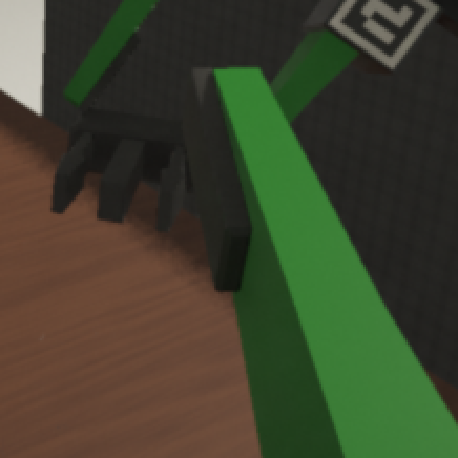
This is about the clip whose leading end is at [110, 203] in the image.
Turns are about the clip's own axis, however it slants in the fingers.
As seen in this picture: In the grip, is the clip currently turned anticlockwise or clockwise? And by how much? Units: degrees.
30° anticlockwise
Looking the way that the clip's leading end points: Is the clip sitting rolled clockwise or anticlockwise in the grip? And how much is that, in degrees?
30° clockwise
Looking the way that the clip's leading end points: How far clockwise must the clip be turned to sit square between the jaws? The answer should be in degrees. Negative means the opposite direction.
-30
